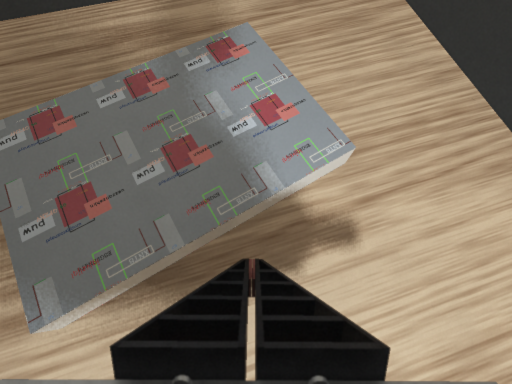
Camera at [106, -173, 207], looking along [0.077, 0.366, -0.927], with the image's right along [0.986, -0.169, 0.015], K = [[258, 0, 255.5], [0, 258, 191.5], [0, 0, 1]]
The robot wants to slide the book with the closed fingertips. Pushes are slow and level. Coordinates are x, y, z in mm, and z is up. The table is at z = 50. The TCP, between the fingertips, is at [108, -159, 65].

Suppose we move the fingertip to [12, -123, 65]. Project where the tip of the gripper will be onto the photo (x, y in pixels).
[69, 229]

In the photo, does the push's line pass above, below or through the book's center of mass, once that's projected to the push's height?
Below it

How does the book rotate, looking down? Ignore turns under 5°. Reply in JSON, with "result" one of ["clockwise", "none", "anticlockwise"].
{"result": "clockwise"}

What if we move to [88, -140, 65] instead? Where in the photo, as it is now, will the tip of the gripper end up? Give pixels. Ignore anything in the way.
[209, 238]

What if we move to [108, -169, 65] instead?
[255, 286]

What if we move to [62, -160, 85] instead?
[149, 282]
